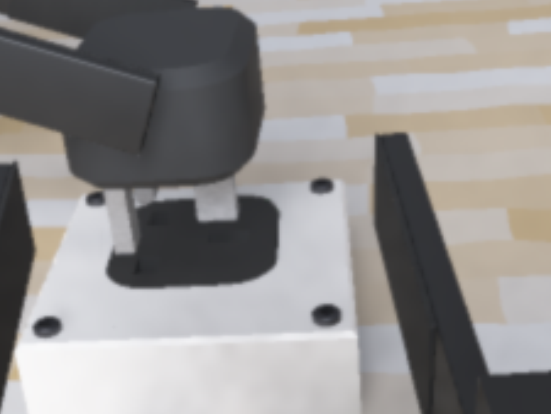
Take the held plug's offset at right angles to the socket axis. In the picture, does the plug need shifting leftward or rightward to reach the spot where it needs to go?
It needs shifting rightward.

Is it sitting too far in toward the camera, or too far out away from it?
Too far in toward the camera
